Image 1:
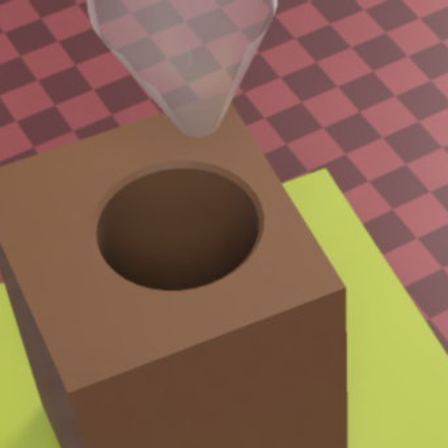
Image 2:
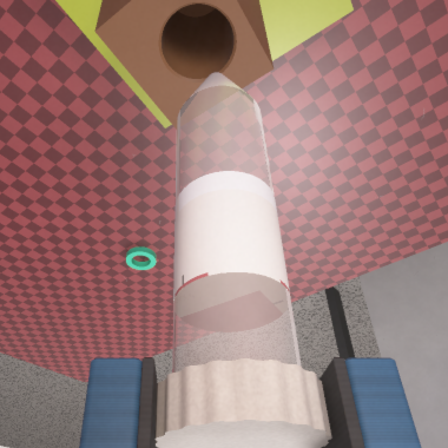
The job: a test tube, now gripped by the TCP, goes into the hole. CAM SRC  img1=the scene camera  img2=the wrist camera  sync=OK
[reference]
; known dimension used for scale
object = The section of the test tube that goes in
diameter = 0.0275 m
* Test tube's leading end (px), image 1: (198,121)
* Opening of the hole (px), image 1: (177,223)
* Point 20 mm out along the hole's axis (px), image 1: (164,142)
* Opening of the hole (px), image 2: (197,45)
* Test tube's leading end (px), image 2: (216,81)
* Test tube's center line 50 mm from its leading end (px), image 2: (222,180)
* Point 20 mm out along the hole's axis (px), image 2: (198,73)
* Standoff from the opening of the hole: 25.4 mm
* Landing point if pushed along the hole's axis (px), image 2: (213,45)
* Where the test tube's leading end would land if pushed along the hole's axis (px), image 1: (211,227)
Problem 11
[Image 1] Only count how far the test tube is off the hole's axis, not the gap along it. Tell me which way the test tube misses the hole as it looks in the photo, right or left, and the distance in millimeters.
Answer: Right, 5.8 millimeters
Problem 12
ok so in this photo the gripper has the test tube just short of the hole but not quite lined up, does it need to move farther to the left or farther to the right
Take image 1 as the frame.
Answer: farther to the left
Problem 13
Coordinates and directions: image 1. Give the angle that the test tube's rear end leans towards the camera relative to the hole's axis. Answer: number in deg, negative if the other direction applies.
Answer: 1
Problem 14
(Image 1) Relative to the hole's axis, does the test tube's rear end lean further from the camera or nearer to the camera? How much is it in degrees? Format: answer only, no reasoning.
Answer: Nearer, 1°
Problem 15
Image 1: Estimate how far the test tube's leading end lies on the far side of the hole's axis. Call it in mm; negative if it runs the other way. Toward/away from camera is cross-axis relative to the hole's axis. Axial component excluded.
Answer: -1.9
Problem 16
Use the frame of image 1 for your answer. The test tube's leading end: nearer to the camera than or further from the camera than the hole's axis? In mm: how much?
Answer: Nearer, 1.9 mm
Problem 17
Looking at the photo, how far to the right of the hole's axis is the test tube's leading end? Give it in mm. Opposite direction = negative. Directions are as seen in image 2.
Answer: 6.1
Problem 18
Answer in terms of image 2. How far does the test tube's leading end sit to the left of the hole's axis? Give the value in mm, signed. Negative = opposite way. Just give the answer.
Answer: -6.1
